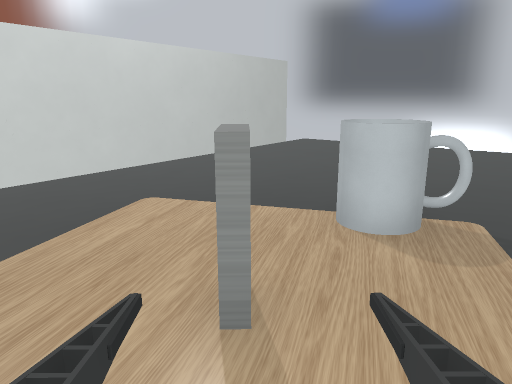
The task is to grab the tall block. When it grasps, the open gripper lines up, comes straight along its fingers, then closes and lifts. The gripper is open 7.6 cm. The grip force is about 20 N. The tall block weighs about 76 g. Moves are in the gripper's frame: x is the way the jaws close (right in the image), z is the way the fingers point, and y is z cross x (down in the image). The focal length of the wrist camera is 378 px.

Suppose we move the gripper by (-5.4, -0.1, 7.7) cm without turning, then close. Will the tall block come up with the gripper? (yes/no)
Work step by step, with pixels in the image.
Open fingertips: (81, 222) and (225, 222)
Their height above the table: 5.2 cm
Way in: a finger hits the tall block at (222, 238).
Answer: no
